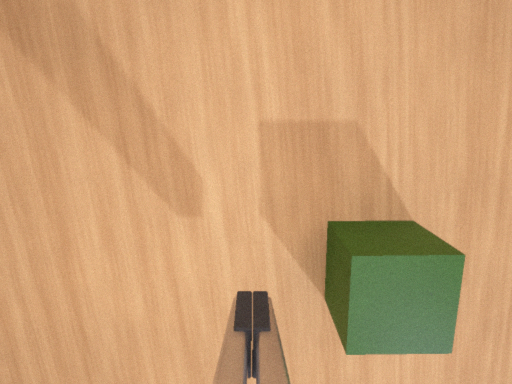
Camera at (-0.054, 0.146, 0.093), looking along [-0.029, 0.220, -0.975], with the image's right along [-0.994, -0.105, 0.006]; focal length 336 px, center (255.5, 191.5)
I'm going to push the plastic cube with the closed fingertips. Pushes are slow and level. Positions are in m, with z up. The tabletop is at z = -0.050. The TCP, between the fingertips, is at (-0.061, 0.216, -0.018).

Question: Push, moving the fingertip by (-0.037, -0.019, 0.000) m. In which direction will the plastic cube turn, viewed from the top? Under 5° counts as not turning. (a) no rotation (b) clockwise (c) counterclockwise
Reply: b

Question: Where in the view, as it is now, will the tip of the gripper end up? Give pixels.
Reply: (360, 275)
